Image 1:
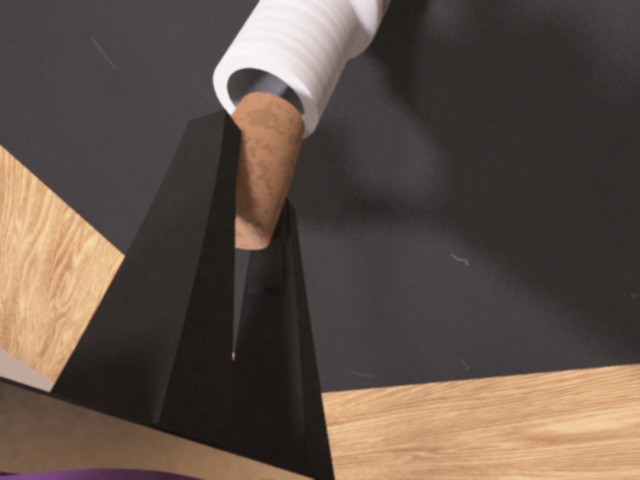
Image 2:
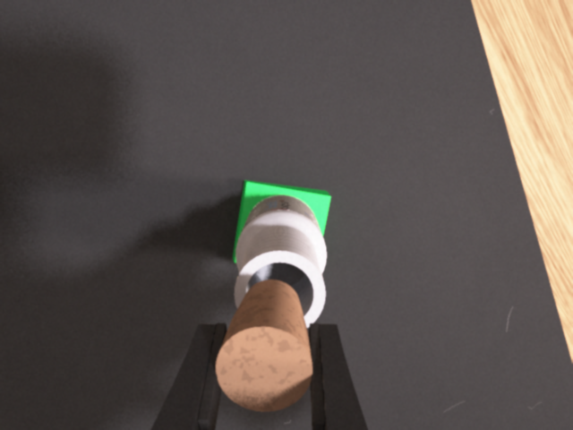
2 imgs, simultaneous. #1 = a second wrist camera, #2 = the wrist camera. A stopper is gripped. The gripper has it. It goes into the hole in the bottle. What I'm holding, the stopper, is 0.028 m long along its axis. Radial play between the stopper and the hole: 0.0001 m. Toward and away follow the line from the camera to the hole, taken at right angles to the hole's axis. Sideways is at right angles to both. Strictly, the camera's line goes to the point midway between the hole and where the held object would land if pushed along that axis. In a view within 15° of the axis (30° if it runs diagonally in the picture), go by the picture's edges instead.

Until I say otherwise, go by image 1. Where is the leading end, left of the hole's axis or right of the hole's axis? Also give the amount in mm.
3.0 mm right

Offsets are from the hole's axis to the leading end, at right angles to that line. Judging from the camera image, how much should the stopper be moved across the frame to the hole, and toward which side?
3.0 mm toward the left

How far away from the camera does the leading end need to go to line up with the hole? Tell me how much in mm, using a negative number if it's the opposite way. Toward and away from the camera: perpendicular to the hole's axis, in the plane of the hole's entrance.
-0.1

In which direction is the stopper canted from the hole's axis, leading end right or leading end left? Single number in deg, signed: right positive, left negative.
-2.4
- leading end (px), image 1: (272, 118)
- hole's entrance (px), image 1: (265, 102)
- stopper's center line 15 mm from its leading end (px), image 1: (247, 171)
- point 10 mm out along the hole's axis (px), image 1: (247, 134)
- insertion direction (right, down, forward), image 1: [0.34, -0.83, 0.44]
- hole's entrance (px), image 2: (279, 294)
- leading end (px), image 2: (271, 306)
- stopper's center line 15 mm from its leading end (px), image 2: (268, 335)
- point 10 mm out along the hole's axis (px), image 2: (279, 310)
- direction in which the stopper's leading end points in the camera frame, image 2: [0.02, -0.24, 0.97]
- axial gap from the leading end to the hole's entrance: 2.9 mm
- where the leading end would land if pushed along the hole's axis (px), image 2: (271, 301)
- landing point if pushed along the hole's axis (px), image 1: (277, 109)

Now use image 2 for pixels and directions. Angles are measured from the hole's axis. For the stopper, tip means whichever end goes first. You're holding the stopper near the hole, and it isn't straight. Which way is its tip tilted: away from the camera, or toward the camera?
toward

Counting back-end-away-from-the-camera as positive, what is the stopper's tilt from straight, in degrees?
2.2 degrees
